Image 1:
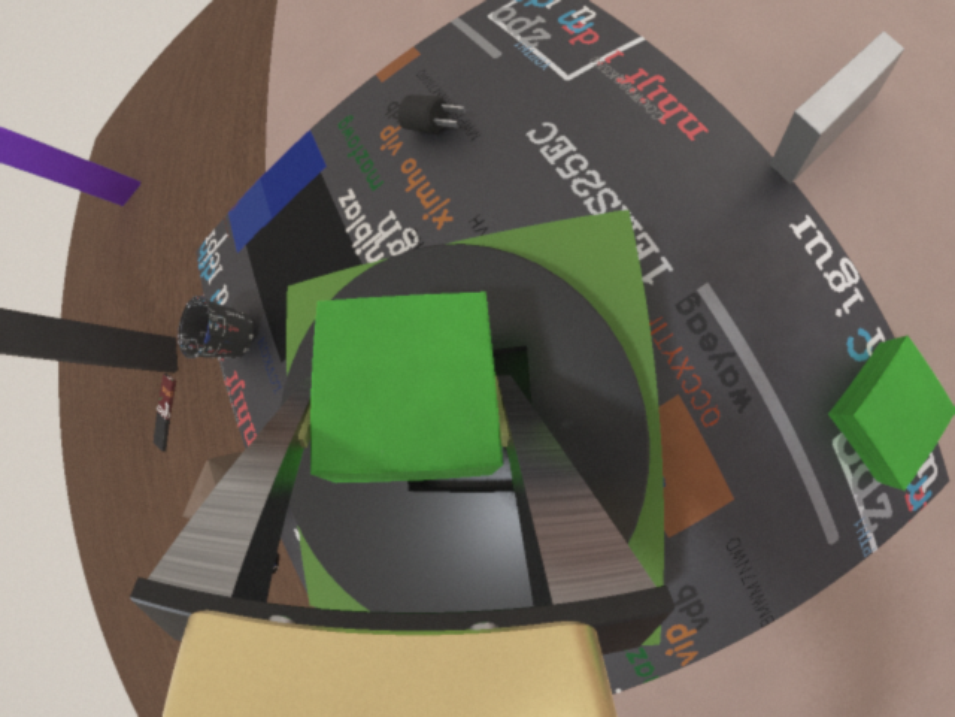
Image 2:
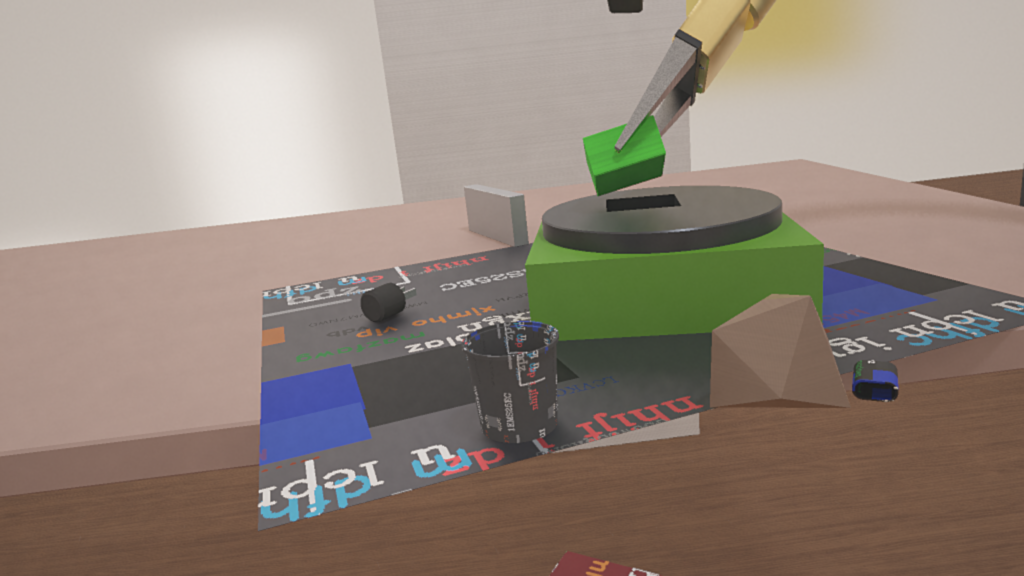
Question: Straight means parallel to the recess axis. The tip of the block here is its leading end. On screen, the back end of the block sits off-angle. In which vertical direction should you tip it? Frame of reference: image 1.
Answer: Down
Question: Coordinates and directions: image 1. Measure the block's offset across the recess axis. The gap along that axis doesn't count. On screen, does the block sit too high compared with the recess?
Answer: Yes
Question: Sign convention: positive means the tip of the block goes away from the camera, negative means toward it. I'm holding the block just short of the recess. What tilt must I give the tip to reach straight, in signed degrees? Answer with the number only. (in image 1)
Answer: -26.0
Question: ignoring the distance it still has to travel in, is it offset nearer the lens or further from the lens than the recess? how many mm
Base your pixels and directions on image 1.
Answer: further from the lens, 11.7 mm
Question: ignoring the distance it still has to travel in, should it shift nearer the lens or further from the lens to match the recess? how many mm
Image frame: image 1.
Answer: nearer the lens, 11.7 mm
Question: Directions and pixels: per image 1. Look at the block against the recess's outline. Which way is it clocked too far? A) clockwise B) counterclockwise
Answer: B
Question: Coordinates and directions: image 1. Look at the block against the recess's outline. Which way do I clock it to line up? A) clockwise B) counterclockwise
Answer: A
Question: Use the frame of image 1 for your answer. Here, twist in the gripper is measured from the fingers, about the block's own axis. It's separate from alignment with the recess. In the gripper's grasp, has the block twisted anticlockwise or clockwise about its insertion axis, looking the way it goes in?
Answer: Anticlockwise
